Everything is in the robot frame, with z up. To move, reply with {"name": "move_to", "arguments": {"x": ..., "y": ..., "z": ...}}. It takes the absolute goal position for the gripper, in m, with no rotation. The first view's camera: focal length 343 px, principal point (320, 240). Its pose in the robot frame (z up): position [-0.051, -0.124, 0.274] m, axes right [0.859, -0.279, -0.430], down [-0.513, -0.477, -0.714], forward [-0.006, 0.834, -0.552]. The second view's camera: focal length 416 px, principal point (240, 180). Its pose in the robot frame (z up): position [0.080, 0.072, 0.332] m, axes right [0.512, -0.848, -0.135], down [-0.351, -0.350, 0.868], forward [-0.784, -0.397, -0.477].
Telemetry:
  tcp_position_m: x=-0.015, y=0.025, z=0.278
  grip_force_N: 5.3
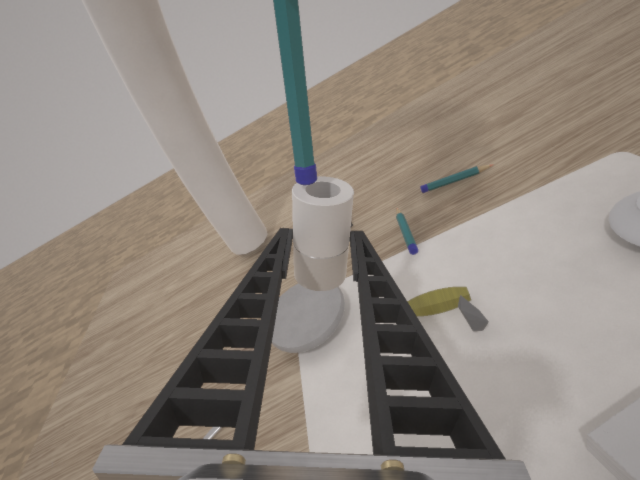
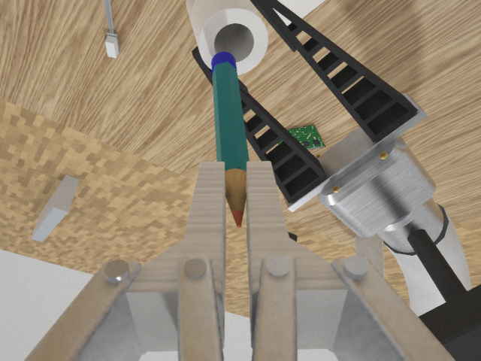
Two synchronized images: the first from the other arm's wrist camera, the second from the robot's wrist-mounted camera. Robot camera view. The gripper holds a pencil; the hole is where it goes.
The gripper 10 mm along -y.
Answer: {"name": "move_to", "arguments": {"x": -0.015, "y": 0.015, "z": 0.278}}
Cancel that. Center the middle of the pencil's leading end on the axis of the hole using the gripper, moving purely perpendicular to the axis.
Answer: {"name": "move_to", "arguments": {"x": -0.008, "y": 0.023, "z": 0.274}}
